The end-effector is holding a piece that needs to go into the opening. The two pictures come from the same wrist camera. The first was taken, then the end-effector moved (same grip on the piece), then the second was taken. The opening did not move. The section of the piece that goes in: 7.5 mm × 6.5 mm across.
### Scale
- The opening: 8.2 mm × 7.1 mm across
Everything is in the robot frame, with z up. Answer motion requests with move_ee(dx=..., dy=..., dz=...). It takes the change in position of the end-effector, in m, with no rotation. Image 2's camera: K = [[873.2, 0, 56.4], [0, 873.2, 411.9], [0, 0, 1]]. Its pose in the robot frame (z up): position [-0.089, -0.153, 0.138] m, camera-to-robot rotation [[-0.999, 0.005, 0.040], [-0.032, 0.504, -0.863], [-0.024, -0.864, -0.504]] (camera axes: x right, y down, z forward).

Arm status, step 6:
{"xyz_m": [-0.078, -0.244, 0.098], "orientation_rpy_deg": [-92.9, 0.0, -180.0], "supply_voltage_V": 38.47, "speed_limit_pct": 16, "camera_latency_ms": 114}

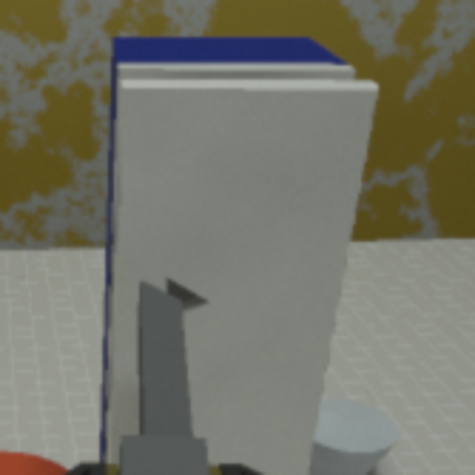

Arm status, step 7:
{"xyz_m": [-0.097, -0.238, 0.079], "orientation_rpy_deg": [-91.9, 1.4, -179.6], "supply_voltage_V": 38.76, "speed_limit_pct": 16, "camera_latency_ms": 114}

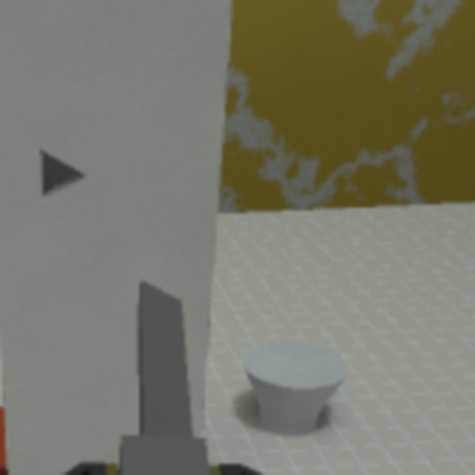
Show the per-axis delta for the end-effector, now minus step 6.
[-0.019, 0.006, -0.019]

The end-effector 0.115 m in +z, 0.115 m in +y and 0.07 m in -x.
move_ee(dx=-0.070, dy=0.115, dz=0.115)
